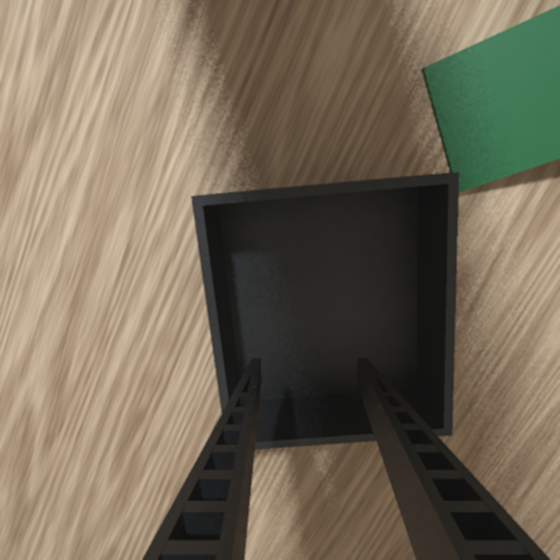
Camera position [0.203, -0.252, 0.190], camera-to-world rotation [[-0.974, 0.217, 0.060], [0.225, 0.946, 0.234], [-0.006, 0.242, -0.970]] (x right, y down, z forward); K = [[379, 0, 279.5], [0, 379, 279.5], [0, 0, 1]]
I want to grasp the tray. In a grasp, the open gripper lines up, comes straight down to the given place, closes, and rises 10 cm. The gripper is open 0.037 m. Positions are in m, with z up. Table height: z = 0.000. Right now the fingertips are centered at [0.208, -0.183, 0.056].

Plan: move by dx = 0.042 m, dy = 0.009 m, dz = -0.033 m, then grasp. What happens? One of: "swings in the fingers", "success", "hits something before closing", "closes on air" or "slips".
success
